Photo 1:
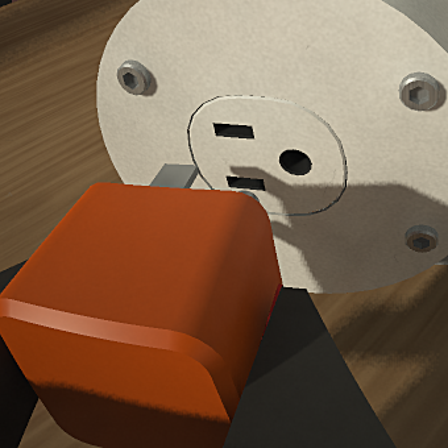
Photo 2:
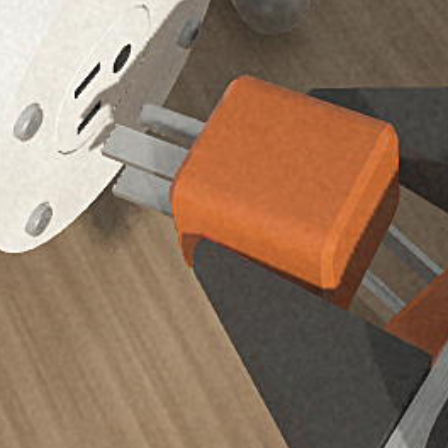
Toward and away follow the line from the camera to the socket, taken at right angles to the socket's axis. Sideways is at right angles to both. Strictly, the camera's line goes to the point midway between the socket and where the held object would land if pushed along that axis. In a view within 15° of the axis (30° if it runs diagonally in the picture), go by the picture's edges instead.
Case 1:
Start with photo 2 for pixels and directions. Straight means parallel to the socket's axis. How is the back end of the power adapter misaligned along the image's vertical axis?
Tilted up

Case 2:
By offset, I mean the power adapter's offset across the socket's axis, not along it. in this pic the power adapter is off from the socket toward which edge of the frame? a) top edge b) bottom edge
b

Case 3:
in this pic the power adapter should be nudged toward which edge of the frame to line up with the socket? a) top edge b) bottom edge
a

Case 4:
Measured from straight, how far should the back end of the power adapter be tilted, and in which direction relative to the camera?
6°, away from the camera

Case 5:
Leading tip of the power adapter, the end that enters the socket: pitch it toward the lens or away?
Toward the lens

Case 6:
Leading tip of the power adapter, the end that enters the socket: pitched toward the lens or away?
Away

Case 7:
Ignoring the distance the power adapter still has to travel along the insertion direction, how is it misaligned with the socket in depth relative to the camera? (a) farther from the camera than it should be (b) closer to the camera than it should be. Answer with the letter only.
b

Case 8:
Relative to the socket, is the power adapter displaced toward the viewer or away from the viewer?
Toward the viewer

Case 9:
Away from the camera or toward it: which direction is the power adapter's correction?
Away from the camera.
